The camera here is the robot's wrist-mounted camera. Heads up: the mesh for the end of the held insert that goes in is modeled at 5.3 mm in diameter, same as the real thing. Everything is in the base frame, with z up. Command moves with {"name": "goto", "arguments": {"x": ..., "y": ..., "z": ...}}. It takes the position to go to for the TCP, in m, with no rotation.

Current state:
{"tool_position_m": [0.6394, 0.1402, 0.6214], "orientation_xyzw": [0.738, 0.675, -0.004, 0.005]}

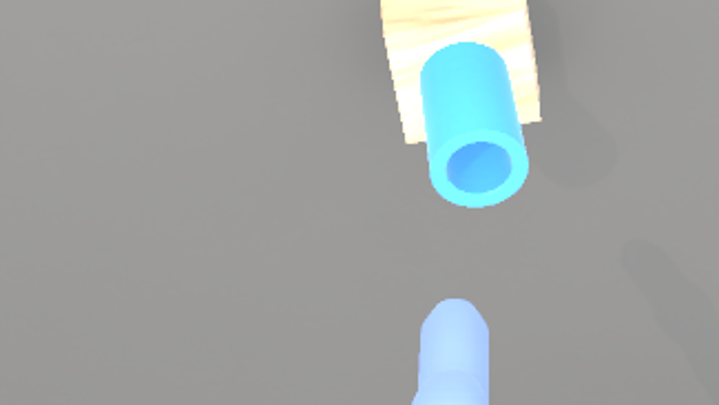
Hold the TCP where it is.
{"name": "goto", "arguments": {"x": 0.6394, "y": 0.1402, "z": 0.6214}}
